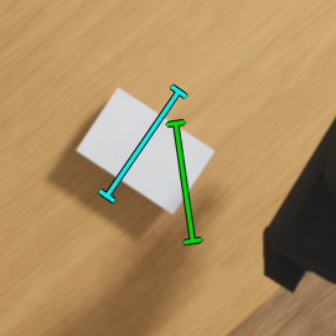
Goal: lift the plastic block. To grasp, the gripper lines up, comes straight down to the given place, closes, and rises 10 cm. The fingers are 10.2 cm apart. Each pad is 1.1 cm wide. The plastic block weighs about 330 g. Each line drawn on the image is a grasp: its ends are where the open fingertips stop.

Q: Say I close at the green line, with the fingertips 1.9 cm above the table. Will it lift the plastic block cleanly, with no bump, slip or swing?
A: No.
